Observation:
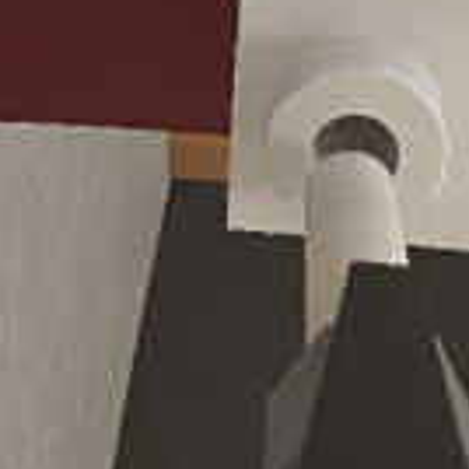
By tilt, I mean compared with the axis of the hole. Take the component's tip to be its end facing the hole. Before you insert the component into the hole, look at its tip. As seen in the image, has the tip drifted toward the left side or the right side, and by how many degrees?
The left side, 3 degrees
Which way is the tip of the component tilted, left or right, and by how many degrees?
Left, 3 degrees
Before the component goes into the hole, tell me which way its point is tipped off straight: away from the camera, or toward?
Away
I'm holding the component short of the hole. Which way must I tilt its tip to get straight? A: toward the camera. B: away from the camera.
A
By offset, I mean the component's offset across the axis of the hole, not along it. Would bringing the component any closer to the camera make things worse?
No
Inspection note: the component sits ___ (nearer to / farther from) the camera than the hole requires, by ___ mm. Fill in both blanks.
Farther from, 2.8 mm
